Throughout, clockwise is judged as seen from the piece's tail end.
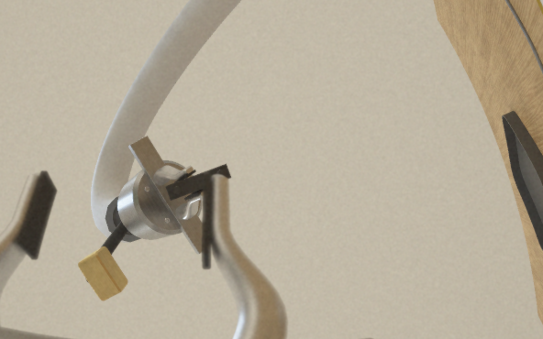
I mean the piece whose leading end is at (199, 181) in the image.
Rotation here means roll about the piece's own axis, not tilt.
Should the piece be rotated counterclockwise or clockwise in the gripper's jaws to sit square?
Clockwise
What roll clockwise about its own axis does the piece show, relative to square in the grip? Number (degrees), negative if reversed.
-12
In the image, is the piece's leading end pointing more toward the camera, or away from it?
Toward
